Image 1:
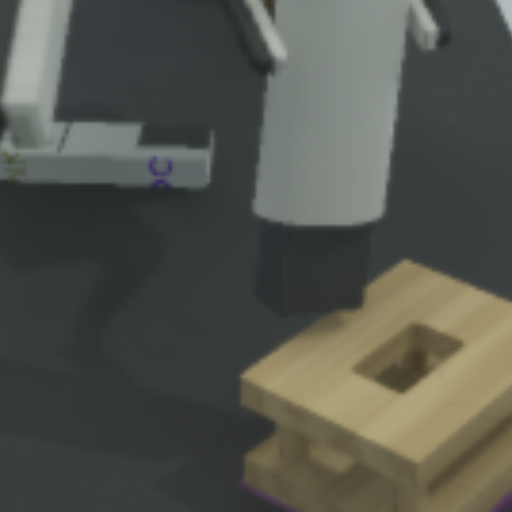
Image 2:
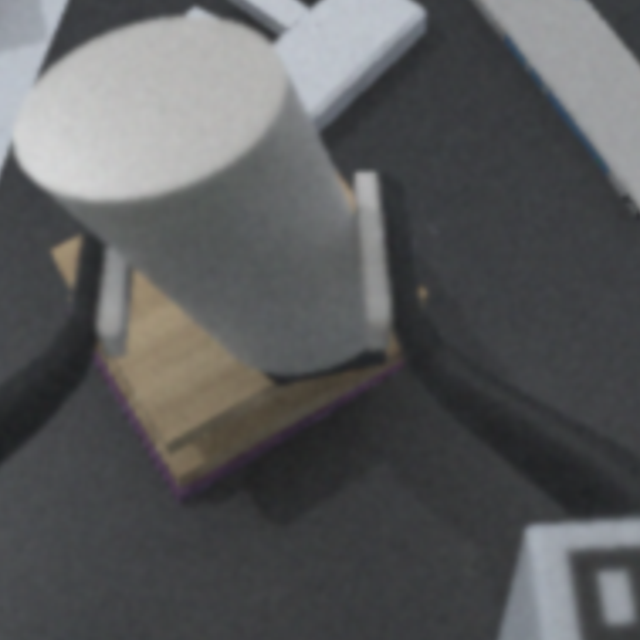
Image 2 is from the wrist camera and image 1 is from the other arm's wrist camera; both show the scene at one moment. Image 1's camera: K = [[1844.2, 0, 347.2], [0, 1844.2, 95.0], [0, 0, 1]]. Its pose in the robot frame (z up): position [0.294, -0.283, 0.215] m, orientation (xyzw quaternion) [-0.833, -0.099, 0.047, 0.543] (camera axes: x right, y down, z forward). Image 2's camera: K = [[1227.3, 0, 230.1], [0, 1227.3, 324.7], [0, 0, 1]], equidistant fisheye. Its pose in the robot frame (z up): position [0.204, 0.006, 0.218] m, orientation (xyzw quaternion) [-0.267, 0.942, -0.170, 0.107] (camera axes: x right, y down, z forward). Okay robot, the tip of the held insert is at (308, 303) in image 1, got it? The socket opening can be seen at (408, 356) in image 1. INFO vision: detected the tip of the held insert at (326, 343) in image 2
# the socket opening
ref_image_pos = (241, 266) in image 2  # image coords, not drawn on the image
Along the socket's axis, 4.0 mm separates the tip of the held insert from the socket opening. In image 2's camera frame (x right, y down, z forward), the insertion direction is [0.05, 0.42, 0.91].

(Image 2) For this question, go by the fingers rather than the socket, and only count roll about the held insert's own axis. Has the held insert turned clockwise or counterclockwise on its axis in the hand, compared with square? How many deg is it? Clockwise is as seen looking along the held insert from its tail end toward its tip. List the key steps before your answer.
Across its tip, its midline runs from (273, 355) to (380, 332)
Square in the fingers, that would run from (272, 347) to (381, 339)
So it's rolled about 8° counterclockwise
Answer: counterclockwise, 8°
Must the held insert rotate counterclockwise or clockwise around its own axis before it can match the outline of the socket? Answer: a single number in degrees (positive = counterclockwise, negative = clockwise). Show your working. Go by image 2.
Across its tip, its midline runs from (273, 355) to (380, 332)
Matched to the socket, that would run from (281, 375) to (372, 312)
So it's rolled about 23° clockwise
Answer: 23
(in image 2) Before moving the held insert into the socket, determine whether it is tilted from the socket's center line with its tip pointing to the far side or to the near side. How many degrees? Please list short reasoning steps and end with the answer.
Tip at (326, 343)
50 mm back along its center line: (231, 218)
If it were straight, that would be at (338, 129)
The difference has a component of 76.9 px to the near side
At about 9.18 px/mm, that's 76.9 / 9.18 = 8.4 mm
Its tail end leans asin(8.4 / 50) = 10° that way, so its tip points to the far side
Answer: far side, 10°
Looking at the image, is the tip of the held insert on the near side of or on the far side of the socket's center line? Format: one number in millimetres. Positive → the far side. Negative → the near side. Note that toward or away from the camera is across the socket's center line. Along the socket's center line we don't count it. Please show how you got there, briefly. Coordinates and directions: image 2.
Image 2: tip at (326, 343), socket at (241, 266)
Image 1: tip at (308, 303), socket at (408, 356)
Let g be the gap along the axis, d the offset away from image 2's camera, and s the offset to the right in image 2
s ≈ 11.1 mm
In image 2 it looks -10.9 mm out along the axis: 0.46 g + 0.89 d - 0.06 s = -10.9
In image 1 it looks 8.2 mm out along the axis: 0.82 g - 0.54 d - 0.22 s = 8.2
Solving: g = 4.0 mm, d = -13.6 mm
Answer: -13.6
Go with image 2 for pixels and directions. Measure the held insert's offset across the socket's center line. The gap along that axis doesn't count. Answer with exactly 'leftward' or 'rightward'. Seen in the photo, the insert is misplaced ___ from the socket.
rightward
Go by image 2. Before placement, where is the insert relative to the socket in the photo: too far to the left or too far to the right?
It's too far to the right.
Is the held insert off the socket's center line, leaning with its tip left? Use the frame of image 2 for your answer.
no
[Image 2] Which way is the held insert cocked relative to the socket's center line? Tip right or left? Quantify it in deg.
right, 12°
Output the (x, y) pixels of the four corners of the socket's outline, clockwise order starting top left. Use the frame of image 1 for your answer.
(347, 369), (414, 320), (468, 343), (402, 395)
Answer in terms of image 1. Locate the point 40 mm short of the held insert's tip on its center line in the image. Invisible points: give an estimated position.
(337, 52)
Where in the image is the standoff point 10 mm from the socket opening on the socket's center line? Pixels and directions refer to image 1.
(408, 301)
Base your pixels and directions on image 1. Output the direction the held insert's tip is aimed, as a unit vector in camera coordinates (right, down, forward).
[-0.11, 0.96, 0.24]
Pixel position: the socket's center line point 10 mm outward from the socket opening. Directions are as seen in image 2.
(238, 231)
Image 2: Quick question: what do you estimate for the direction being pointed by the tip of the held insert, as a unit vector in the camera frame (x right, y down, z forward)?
[0.25, 0.24, 0.94]
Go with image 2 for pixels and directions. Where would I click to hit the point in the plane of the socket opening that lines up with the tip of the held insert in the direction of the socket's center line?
(326, 355)
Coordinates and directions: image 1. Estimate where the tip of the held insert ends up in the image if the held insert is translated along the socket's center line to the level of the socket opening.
(309, 324)
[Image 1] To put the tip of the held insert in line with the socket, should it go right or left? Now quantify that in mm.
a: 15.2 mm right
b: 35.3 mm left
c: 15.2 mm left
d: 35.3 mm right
a
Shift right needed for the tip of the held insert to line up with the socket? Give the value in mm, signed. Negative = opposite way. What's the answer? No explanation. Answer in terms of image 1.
15.2
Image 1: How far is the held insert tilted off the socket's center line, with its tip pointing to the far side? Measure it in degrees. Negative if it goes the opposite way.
-13
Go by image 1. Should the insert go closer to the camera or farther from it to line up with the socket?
Closer
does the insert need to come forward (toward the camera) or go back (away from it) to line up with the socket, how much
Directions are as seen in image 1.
forward, 8.9 mm
